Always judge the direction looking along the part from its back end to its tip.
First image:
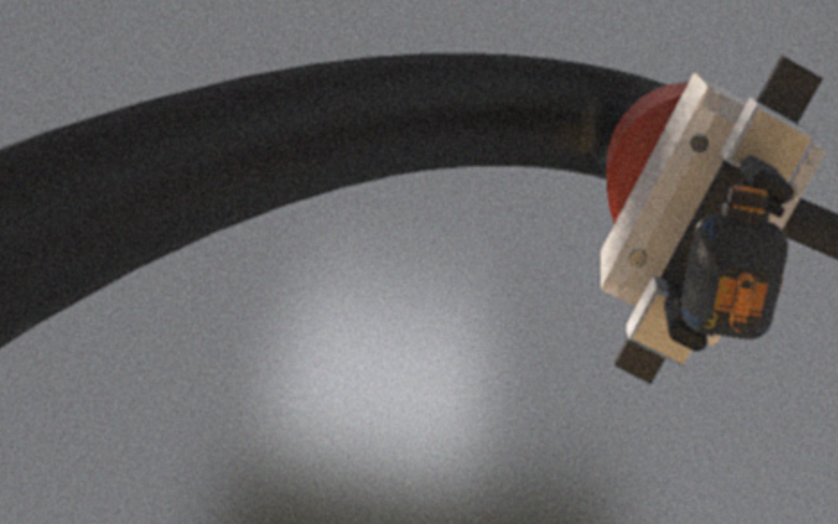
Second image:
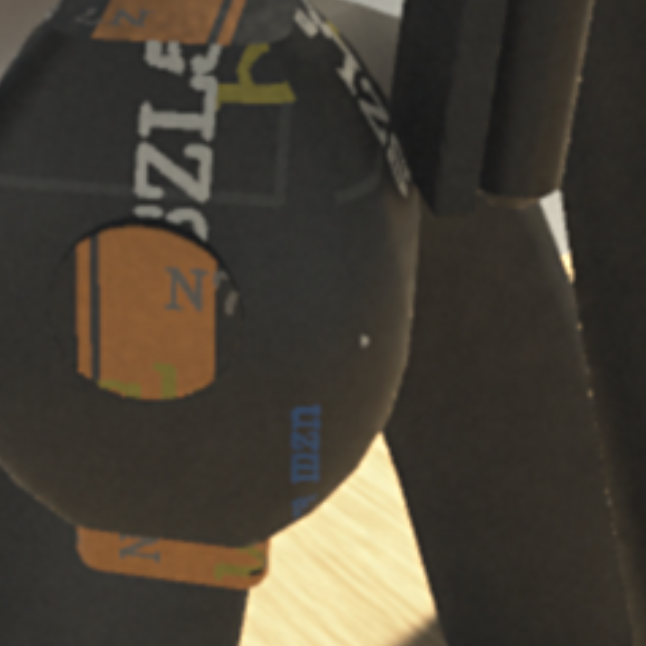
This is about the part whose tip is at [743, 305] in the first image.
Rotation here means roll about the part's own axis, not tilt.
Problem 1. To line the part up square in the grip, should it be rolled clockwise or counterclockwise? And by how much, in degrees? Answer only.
19 deg counterclockwise
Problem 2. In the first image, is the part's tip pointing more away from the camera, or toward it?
Toward
